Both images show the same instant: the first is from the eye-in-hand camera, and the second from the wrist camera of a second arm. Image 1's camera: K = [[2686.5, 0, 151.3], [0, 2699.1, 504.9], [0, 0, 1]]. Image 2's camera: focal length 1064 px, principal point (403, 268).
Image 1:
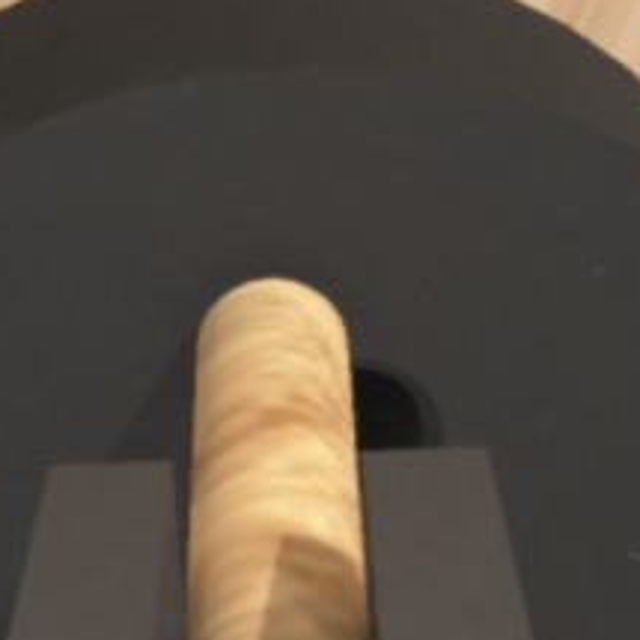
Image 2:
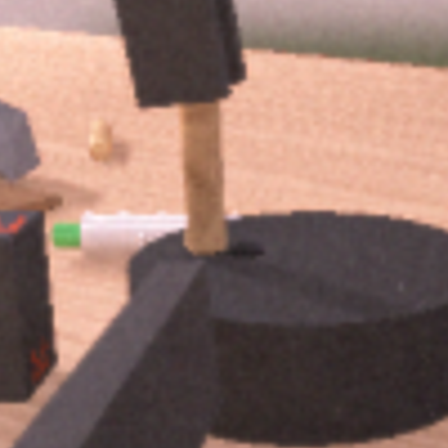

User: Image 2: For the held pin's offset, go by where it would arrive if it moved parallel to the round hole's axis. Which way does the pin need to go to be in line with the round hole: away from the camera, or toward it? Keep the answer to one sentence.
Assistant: It needs to go away from the camera.

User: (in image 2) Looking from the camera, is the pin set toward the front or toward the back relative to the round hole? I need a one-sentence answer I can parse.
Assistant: It is set toward the front.

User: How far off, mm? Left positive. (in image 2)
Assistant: 8 mm

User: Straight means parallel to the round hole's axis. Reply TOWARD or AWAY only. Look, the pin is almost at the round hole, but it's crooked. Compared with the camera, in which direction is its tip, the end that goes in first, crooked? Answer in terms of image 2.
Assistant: AWAY
